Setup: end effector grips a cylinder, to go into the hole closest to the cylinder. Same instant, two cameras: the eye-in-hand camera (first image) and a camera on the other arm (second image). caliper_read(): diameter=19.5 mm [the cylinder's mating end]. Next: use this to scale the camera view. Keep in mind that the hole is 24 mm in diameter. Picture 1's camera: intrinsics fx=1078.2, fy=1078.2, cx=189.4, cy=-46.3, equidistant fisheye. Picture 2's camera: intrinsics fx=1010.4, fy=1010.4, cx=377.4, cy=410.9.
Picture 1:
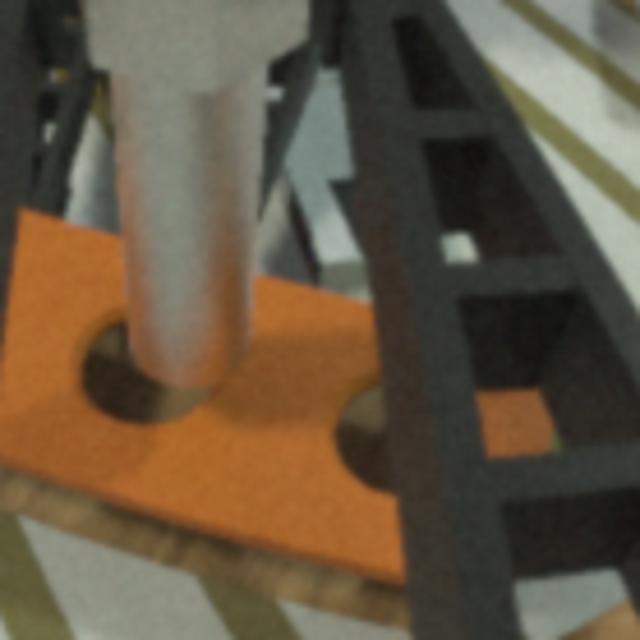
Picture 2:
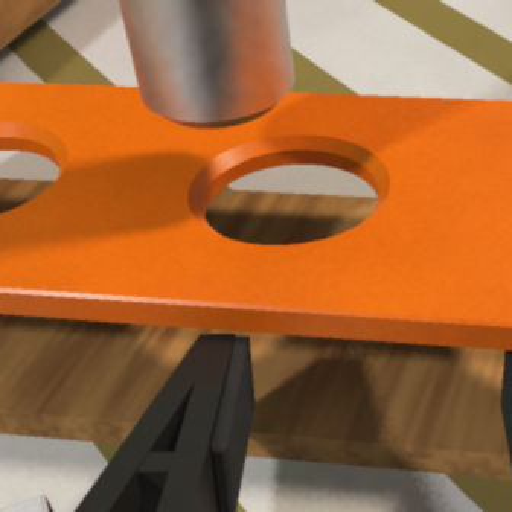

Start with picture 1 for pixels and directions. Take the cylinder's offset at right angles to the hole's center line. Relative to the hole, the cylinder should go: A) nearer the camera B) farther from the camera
B
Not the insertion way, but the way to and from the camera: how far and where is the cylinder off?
4.3 mm too close to the camera
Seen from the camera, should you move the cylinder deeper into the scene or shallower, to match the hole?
Deeper
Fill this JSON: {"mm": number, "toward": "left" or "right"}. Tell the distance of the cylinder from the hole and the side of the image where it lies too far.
{"mm": 7.0, "toward": "right"}
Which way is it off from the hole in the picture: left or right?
Right
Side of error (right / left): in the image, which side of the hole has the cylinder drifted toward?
Right
